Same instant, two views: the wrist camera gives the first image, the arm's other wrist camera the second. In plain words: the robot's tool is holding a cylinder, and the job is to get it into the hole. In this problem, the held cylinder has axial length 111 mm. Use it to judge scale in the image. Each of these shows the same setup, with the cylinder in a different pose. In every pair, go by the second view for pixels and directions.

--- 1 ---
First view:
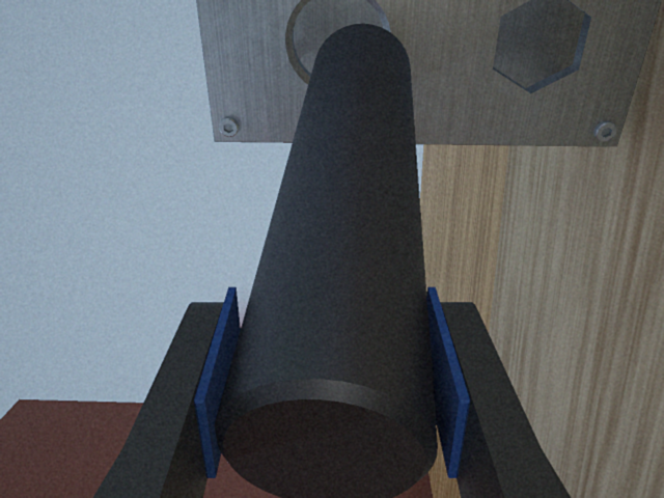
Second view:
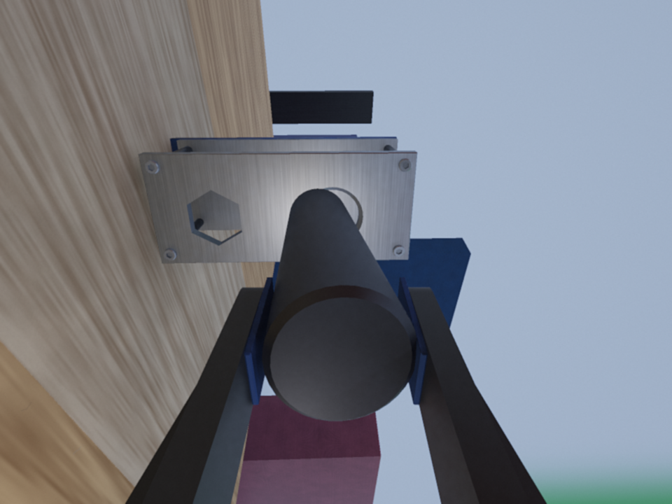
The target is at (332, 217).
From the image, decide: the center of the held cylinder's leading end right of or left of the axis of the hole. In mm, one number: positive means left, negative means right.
+6.7
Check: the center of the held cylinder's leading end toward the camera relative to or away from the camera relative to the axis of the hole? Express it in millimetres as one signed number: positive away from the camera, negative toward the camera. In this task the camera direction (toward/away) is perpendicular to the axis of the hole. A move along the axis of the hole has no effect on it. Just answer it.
-4.6
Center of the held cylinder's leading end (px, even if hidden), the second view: (318, 216)

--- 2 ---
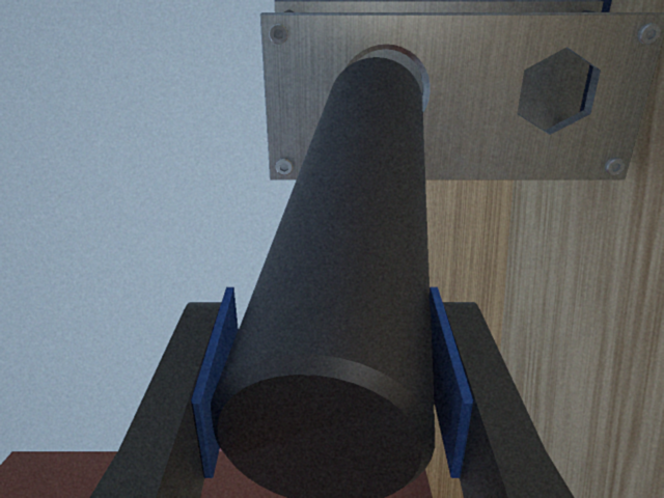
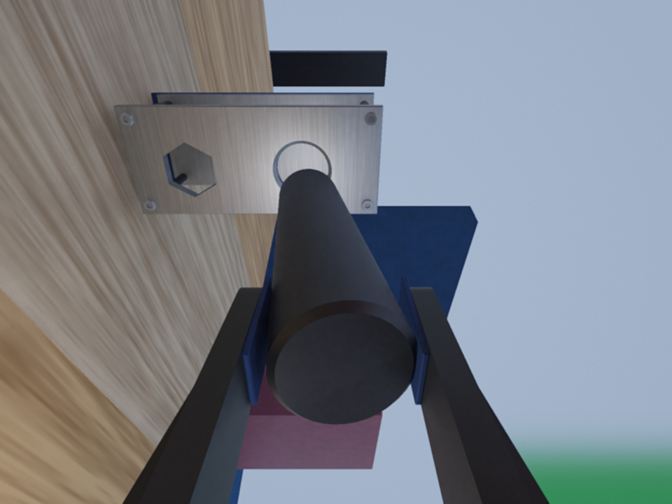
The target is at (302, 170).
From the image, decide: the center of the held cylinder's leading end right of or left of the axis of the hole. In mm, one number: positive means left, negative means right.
-5.6
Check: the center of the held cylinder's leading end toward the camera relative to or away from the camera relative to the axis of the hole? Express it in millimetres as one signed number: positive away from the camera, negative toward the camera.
+2.2
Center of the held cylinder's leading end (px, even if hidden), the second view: (308, 197)

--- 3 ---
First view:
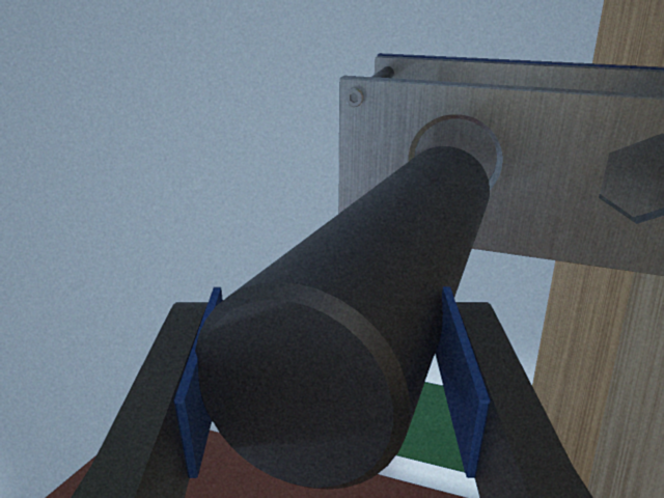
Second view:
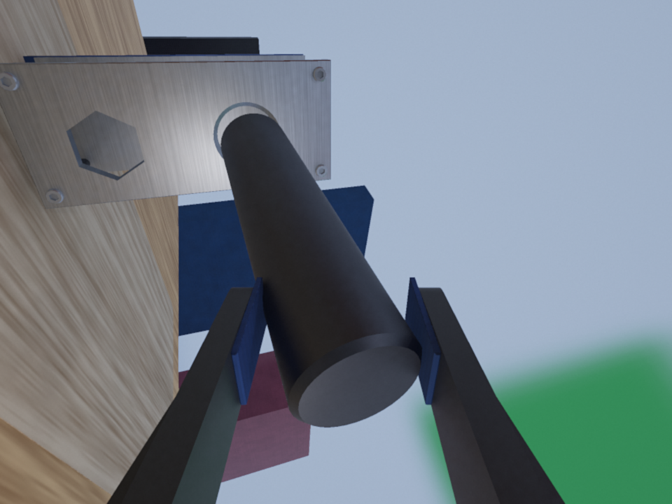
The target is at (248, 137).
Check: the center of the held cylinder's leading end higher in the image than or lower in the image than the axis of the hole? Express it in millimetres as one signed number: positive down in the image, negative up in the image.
-2.0
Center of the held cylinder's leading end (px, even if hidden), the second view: (253, 145)

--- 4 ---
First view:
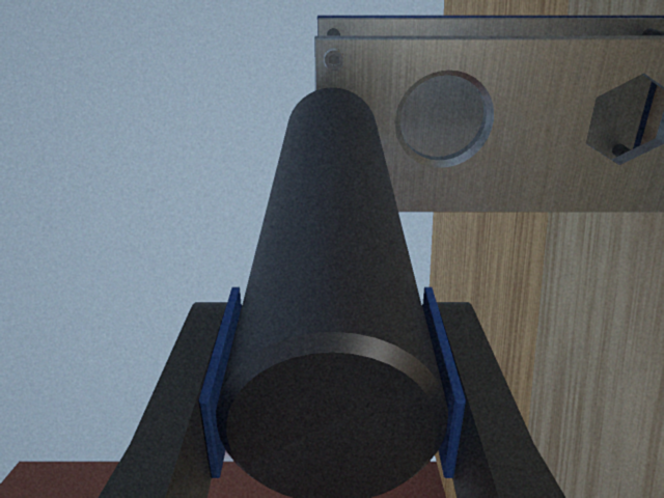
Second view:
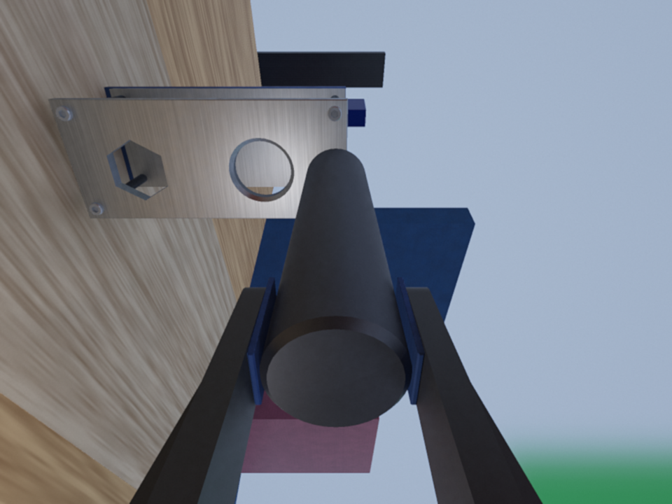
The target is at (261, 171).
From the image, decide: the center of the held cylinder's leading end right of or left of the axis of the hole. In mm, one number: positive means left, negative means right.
-31.8
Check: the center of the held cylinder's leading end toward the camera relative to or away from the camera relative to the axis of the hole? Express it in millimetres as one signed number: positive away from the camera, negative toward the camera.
-11.5
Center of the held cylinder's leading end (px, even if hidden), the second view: (336, 177)
